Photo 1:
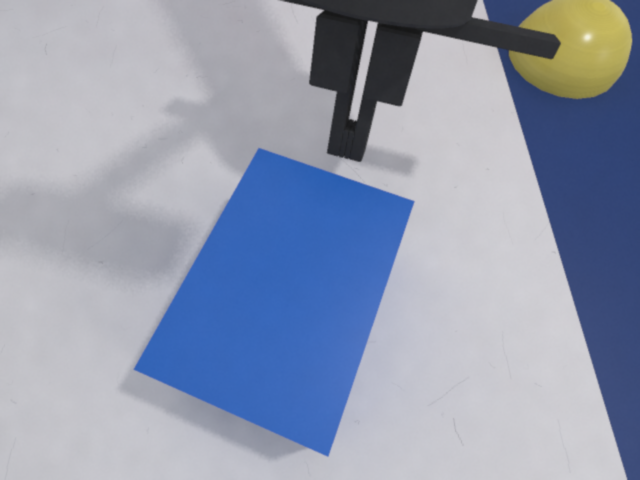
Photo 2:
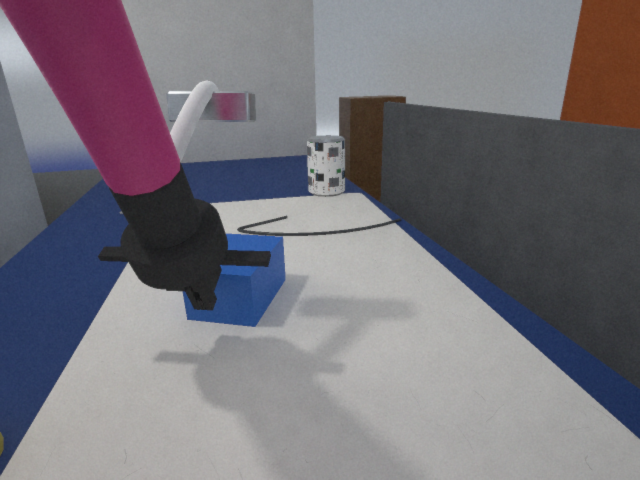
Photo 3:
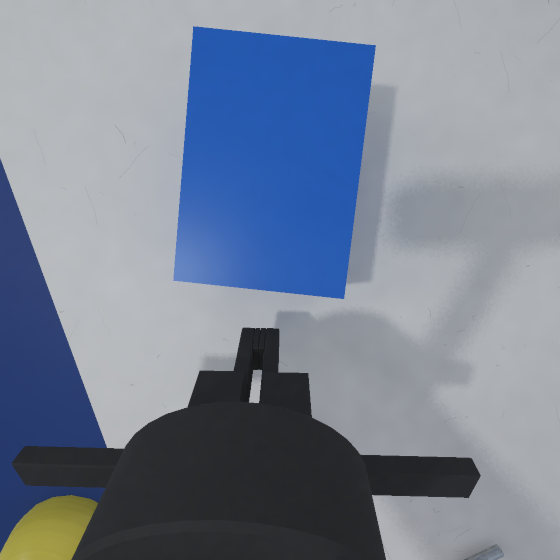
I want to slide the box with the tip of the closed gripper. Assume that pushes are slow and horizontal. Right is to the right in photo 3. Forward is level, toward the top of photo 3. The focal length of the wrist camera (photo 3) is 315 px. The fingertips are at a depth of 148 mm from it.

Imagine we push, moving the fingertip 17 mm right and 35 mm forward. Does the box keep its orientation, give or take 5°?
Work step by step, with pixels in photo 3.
The push goes from (261, 338) to (297, 264).
In photo 3, it goes mostly up.
The center of mass is at (273, 182). Projected to the push's height, it's at (272, 177).
The push's line passes right of the center of mass.
Pushing up, right of the center of mass, turns it counterclockwise.
Answer: No

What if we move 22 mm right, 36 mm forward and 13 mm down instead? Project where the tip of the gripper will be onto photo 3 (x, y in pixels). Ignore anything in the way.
(306, 260)
